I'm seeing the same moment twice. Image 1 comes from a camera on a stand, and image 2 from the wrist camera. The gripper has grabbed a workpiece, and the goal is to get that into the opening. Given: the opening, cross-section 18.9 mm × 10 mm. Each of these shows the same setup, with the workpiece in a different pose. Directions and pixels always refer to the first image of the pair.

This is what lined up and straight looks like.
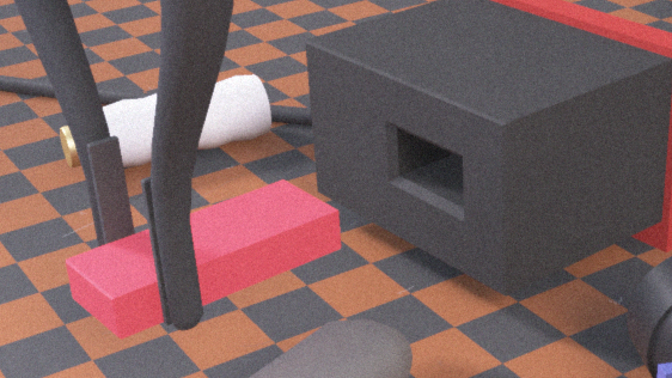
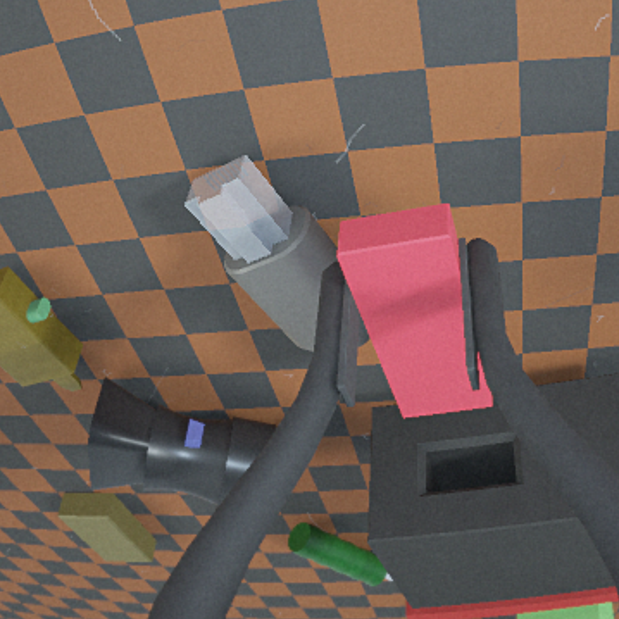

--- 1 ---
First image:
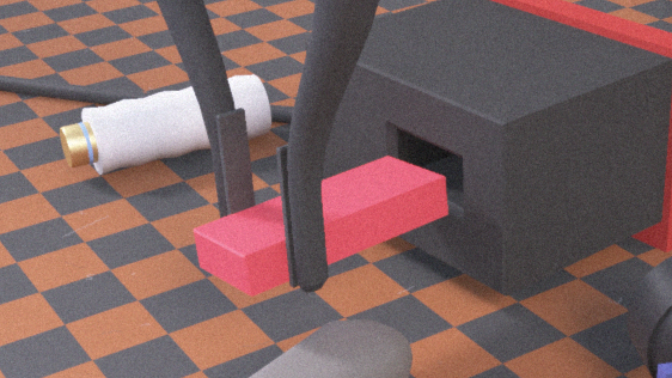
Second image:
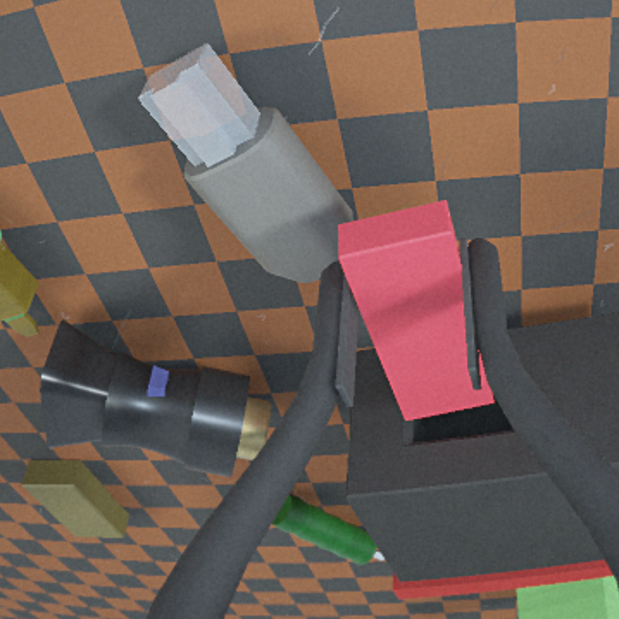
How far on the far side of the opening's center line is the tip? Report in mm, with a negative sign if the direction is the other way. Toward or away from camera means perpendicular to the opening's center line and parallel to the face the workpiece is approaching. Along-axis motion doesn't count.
-1.1

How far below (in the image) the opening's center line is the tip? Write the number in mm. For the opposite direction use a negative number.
+2.1

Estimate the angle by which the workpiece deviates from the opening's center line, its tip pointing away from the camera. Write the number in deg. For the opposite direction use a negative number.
0

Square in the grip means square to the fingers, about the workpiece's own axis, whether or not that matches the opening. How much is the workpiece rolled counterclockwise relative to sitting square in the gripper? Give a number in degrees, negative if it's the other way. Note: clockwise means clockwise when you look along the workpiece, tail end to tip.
+5

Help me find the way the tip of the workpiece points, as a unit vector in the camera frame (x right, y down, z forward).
[0.78, -0.35, 0.52]

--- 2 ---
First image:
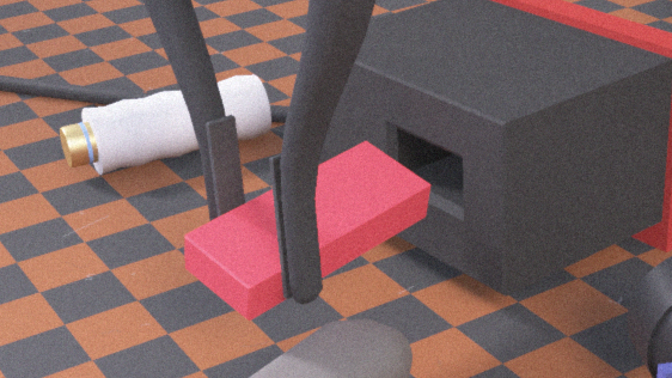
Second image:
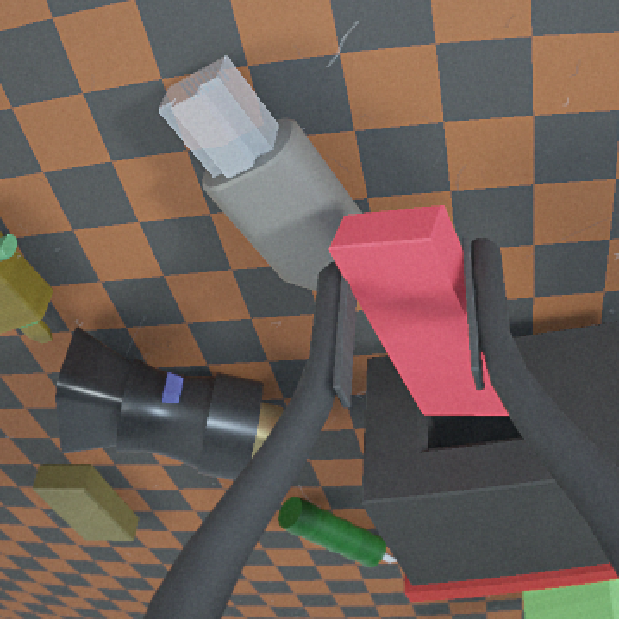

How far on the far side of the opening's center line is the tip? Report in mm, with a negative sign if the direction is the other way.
-0.3

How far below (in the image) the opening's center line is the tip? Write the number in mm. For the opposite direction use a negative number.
-0.4

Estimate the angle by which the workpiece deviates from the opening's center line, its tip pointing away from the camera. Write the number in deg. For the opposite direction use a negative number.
+5

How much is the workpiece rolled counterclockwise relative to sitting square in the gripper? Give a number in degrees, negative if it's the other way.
-15

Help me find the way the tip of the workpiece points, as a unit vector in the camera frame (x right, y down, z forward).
[0.69, -0.43, 0.58]

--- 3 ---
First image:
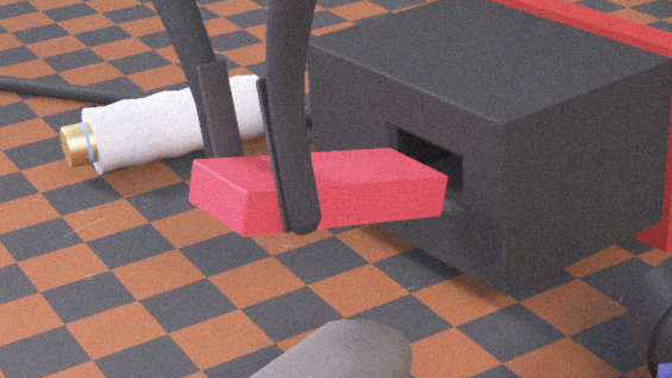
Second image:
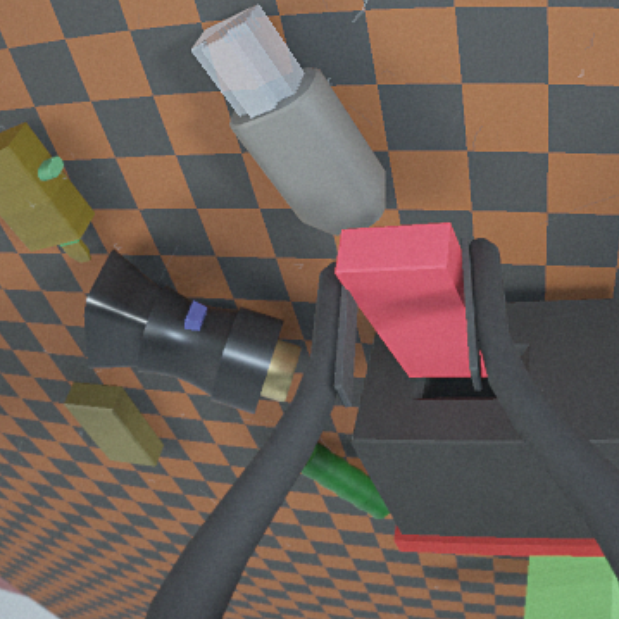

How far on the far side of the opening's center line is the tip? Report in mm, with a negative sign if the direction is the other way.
-2.5

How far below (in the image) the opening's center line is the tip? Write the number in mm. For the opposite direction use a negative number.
+1.4

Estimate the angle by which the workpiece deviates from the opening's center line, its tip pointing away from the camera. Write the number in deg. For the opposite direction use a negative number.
+8

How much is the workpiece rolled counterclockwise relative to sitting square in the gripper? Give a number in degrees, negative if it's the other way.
-9

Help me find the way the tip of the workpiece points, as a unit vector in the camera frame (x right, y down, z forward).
[0.76, -0.12, 0.64]

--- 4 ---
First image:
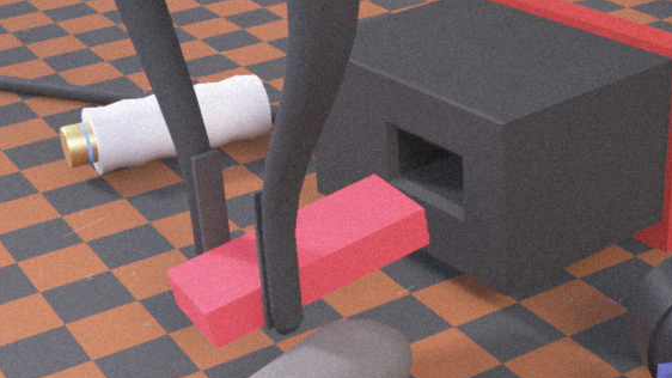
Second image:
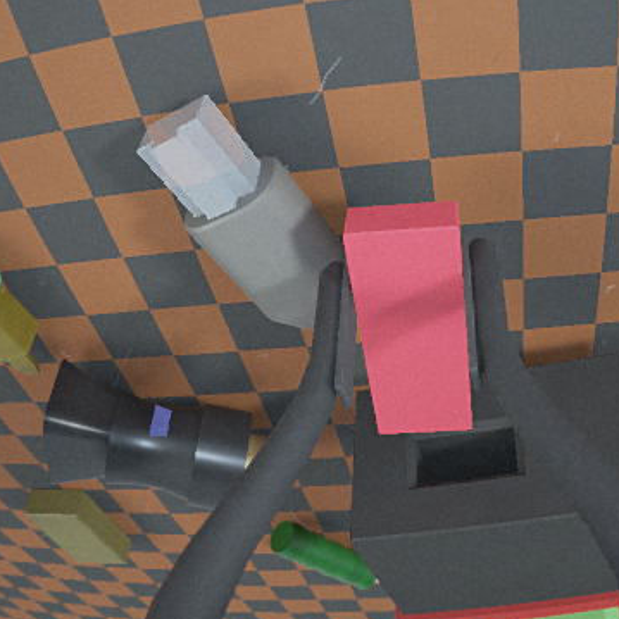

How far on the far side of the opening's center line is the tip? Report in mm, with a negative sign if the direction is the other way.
-3.2

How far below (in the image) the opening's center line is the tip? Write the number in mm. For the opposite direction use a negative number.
+4.9

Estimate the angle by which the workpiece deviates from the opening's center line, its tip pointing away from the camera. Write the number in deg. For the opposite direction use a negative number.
-11

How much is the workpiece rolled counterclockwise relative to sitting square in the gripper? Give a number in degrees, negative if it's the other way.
+1

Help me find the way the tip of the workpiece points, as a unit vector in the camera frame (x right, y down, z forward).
[0.83, -0.42, 0.35]

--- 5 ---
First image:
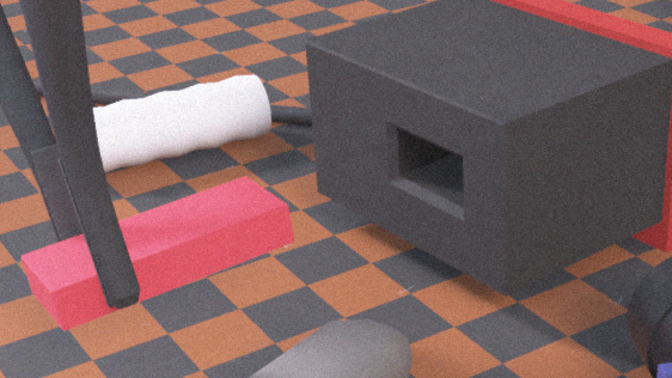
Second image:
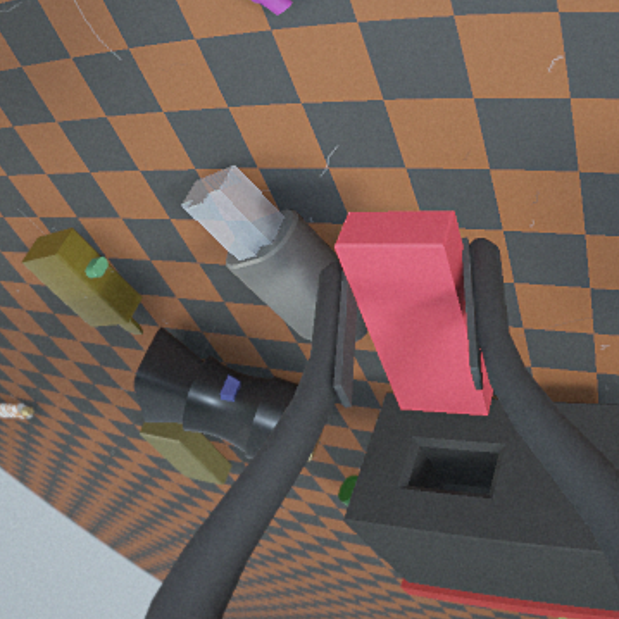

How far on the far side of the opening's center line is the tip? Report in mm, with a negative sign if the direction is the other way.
+7.5

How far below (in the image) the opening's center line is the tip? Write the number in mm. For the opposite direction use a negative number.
-3.5

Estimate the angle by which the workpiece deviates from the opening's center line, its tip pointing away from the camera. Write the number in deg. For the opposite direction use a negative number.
-7

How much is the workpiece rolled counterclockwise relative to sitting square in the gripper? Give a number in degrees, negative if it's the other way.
-14

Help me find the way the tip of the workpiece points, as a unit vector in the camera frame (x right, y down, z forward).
[0.84, -0.35, 0.42]
